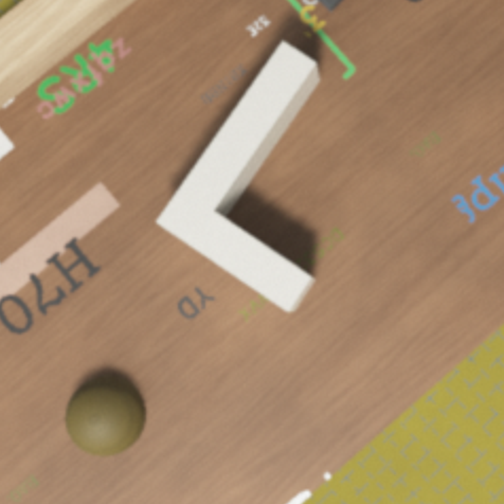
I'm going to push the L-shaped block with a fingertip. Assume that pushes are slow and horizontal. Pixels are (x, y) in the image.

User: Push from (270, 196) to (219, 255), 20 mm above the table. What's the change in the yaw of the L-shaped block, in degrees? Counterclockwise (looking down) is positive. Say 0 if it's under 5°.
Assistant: -10
